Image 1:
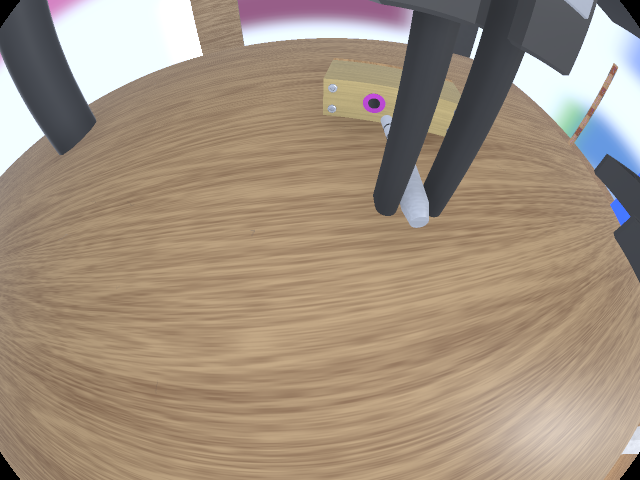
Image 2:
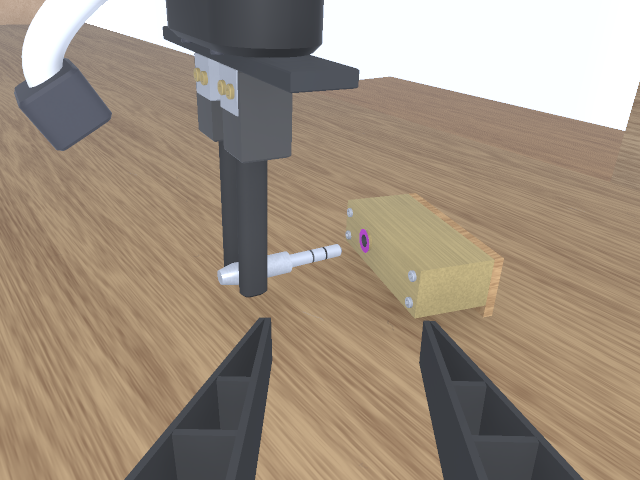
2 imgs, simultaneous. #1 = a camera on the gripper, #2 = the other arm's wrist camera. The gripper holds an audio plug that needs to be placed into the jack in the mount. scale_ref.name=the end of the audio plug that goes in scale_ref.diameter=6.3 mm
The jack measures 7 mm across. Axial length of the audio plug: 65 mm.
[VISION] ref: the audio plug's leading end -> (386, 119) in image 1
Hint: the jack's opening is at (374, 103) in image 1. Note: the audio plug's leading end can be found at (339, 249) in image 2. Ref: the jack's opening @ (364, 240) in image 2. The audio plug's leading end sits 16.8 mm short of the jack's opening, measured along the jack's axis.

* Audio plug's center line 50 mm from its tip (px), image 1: (410, 190)
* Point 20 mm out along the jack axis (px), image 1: (373, 120)
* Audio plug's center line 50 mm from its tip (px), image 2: (249, 270)
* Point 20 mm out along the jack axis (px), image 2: (329, 245)
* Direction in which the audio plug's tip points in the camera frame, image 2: [0.87, -0.19, 0.46]
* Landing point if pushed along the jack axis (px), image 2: (369, 245)
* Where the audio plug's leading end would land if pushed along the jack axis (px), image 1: (385, 105)
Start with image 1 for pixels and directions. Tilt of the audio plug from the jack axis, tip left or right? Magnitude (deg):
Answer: Left, 10°
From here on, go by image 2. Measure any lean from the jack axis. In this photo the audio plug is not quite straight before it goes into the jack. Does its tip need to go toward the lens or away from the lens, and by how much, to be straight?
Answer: Toward the lens, 9°
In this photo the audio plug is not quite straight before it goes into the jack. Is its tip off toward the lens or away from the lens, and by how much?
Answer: Away from the lens, 9°
